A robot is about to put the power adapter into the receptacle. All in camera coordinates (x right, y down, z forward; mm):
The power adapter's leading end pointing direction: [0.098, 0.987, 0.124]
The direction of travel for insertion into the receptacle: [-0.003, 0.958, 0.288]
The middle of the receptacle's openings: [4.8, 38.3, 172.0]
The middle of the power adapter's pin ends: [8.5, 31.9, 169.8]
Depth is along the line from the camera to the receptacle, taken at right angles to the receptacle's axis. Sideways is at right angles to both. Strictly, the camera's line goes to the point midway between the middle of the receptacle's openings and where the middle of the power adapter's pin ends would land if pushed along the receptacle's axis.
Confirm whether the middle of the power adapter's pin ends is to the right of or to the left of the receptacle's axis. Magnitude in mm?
Right, 4 mm
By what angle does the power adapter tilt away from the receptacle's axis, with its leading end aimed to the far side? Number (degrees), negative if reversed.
-9
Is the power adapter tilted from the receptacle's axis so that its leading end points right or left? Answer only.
Right
